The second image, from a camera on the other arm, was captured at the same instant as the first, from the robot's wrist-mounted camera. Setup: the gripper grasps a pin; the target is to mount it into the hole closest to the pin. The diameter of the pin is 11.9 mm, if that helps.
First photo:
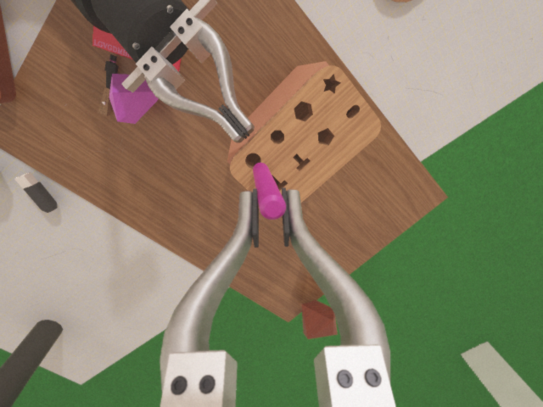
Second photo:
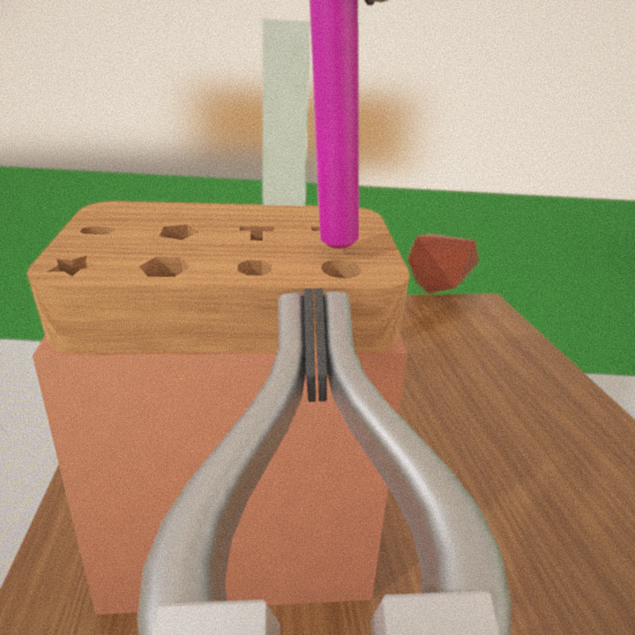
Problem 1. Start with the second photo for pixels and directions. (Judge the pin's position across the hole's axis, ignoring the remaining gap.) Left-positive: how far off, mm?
1 mm
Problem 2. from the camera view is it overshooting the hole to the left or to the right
to the left
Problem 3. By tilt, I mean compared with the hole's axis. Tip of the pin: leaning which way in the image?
Right
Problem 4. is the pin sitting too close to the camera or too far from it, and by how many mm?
too far from the camera, 8 mm
